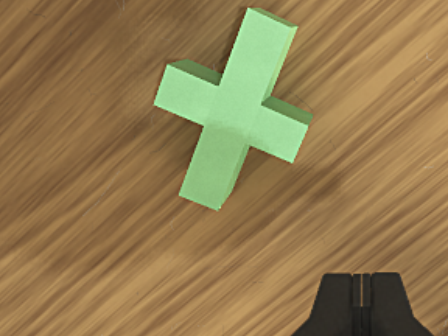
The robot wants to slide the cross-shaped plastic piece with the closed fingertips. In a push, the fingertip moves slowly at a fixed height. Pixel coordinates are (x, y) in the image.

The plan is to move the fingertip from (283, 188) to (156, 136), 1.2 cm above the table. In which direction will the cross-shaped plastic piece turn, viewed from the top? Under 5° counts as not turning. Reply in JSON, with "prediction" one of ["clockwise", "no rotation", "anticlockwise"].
{"prediction": "clockwise"}
